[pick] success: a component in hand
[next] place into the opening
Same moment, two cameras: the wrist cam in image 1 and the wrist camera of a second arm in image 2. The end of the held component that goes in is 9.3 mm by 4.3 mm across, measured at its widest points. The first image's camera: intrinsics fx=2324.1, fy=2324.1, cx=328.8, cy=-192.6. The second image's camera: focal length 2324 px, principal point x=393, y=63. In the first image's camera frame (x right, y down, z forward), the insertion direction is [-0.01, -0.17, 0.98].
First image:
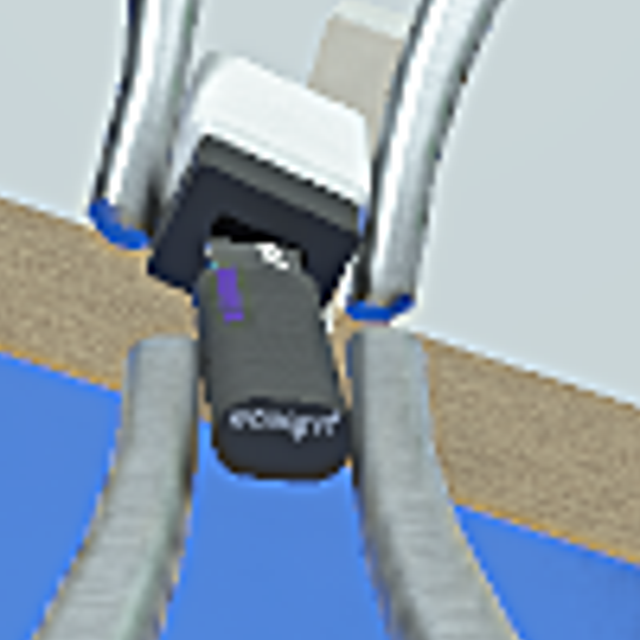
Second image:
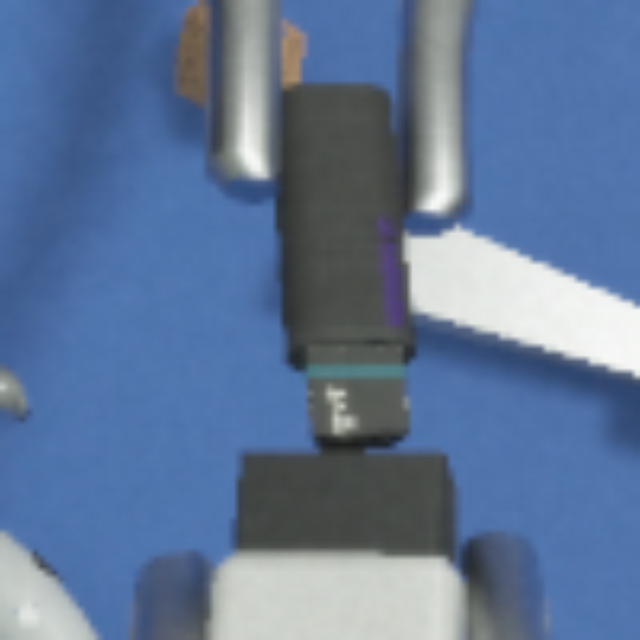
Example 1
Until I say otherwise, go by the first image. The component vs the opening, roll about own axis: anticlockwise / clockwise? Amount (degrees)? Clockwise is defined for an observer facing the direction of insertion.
16° anticlockwise
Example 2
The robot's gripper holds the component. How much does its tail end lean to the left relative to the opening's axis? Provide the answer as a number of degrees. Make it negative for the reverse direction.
-7
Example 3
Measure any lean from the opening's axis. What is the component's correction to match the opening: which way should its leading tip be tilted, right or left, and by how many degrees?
Right, 7 degrees
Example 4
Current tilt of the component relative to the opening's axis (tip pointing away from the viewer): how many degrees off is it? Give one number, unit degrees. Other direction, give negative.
-4
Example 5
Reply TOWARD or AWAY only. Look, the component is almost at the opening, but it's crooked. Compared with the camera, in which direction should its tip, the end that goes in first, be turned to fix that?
AWAY
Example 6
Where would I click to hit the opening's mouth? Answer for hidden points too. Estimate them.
x=253, y=255
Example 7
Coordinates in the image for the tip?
x=248, y=262
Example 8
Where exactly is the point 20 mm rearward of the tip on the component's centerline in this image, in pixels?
x=267, y=356
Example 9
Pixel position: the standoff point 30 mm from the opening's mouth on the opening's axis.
x=244, y=378
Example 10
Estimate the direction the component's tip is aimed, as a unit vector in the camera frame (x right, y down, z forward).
[-0.12, -0.24, 0.96]
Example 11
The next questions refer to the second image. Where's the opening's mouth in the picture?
x=351, y=475
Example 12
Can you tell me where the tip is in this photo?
x=358, y=441
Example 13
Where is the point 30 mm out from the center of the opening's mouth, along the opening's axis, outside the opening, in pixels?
x=367, y=174
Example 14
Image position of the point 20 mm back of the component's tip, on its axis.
x=341, y=242
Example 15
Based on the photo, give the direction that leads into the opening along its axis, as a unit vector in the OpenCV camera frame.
[-0.04, 0.88, -0.47]
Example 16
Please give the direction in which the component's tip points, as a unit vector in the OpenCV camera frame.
[0.09, 0.87, -0.49]
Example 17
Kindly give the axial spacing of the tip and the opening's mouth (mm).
3.1
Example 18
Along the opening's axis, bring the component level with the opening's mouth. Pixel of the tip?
x=356, y=474
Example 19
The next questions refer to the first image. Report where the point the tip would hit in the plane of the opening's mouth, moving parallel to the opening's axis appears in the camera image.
x=249, y=251
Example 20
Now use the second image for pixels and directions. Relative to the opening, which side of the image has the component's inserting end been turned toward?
Right
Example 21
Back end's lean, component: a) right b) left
b
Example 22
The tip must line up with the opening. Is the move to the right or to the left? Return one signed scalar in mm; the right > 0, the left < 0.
-0.5
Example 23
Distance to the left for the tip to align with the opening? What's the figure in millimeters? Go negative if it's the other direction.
0.5
